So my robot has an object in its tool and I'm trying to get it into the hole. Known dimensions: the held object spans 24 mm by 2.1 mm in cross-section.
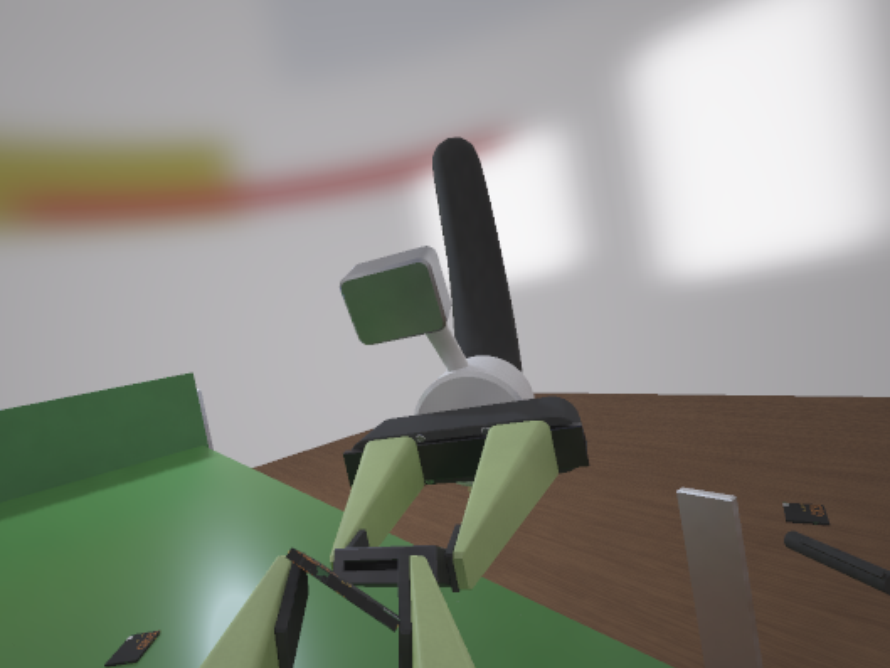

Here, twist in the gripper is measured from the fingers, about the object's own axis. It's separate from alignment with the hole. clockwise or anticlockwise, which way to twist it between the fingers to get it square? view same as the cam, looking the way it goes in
anticlockwise
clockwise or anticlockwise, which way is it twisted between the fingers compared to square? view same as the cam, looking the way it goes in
clockwise
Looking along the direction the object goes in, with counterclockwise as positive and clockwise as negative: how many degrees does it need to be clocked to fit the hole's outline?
30°
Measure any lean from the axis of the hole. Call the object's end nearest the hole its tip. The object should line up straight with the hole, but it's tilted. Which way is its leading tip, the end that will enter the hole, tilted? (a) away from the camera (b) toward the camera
a
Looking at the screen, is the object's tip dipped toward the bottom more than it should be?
Yes
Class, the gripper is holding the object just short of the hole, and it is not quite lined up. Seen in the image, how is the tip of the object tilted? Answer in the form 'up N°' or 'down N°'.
down 2°
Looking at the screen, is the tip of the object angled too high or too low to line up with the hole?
Too low
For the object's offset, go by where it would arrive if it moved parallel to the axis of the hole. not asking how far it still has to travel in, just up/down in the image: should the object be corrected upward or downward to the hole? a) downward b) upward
b
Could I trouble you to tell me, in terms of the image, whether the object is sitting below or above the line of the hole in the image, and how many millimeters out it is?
Below, 6.9 mm
